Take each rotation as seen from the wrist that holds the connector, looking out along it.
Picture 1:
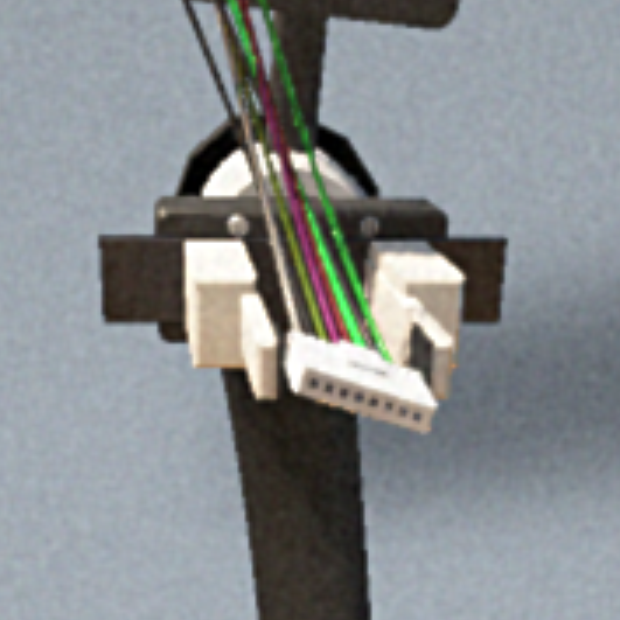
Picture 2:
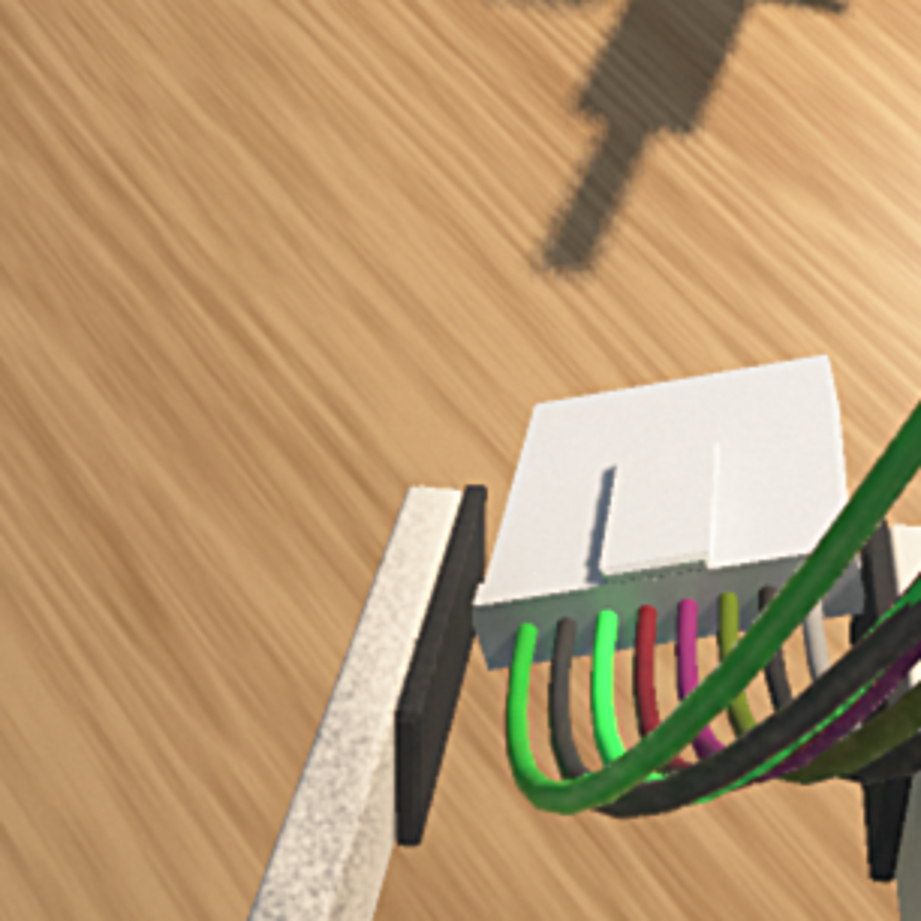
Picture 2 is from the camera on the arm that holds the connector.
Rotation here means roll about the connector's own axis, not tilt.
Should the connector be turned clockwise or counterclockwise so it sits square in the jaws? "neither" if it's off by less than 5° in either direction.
Clockwise
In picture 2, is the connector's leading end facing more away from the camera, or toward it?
Away
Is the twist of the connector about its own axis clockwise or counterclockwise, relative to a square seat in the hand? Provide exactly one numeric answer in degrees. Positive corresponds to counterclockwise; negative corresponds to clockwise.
+17
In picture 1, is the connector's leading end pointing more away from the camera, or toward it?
Toward
